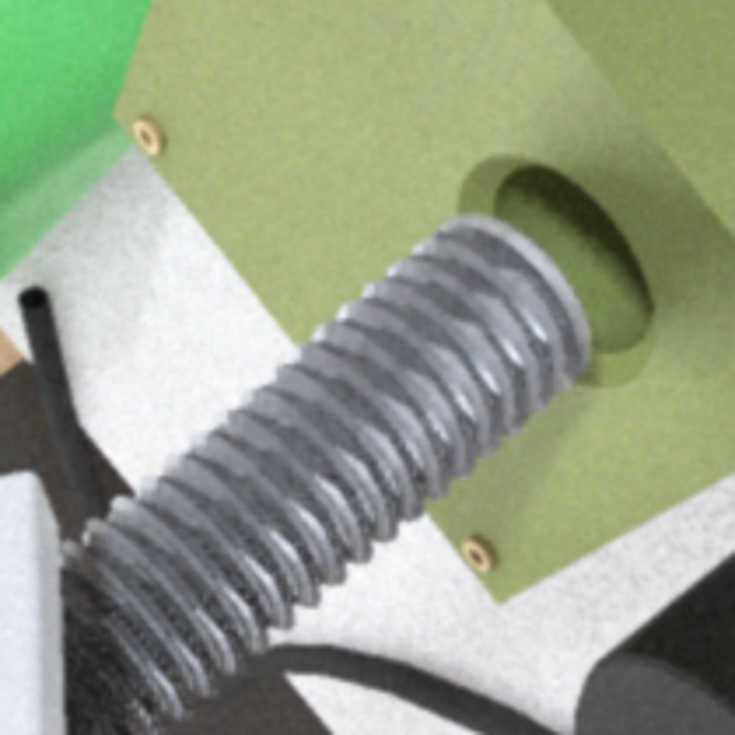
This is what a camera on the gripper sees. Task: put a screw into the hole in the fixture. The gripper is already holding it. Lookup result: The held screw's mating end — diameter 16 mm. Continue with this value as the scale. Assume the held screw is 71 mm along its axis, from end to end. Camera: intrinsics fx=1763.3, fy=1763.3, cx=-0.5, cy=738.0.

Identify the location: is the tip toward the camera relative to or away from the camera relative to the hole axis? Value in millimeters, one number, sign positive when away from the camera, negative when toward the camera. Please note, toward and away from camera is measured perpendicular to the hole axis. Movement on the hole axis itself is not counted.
-3

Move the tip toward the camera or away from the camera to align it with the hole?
Away

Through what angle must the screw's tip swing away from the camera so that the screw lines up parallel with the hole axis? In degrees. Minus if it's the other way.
4

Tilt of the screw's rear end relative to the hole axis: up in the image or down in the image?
Down

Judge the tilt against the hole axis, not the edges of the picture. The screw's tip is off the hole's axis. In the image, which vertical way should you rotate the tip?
Down
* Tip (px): (518, 295)
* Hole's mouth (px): (551, 275)
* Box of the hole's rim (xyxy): [475, 179, 634, 366]
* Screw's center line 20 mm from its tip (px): (322, 462)
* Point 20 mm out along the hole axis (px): (358, 419)
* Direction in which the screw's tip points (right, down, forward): [0.76, -0.65, 0.10]
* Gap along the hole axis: 5 mm
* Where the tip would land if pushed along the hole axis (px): (568, 257)
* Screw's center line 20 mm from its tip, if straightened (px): (317, 444)
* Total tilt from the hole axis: 5 degrees
